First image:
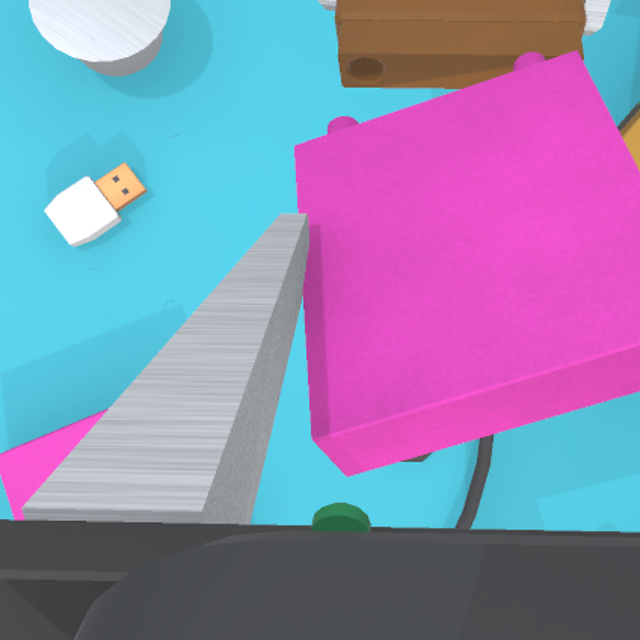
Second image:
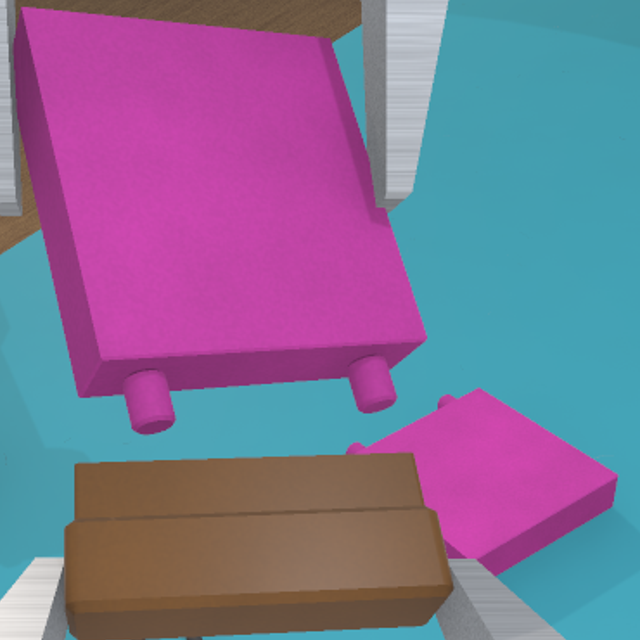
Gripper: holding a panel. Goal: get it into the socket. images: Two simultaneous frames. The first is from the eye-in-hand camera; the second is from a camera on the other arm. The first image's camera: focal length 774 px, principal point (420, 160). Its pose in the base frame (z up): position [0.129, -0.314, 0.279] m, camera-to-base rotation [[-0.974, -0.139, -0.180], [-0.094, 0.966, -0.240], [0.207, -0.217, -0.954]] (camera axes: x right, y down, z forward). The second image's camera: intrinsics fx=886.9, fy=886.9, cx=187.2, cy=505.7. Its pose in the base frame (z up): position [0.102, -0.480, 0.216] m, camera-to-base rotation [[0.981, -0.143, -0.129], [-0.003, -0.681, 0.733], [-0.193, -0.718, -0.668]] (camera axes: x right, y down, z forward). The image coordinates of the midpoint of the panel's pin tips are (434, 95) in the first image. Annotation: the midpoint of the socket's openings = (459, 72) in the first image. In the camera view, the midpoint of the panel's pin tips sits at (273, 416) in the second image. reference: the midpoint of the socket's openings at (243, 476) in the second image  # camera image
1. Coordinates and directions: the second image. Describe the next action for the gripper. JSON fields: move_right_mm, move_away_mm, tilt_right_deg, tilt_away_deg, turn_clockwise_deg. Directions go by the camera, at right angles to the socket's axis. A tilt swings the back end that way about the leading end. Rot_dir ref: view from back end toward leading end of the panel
{"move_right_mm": -5.9, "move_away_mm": 2.1, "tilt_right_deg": 8, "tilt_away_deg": 15, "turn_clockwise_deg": 16}
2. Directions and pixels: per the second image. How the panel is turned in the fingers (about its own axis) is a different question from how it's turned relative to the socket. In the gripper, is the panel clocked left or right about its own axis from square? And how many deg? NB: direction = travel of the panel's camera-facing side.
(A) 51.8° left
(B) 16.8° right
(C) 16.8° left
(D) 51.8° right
B
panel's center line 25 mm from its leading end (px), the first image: (457, 180)
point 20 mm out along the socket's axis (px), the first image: (460, 148)
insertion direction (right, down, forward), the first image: [0.02, -0.84, 0.55]
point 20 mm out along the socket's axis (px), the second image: (231, 373)
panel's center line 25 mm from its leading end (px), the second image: (235, 278)
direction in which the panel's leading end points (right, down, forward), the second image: [0.23, 0.94, -0.24]
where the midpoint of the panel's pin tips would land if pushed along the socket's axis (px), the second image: (279, 465)
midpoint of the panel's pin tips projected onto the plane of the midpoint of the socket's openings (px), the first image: (435, 62)
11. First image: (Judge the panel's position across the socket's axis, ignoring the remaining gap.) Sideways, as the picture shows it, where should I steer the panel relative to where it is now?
Further right
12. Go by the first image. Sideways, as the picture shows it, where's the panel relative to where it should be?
Too far left
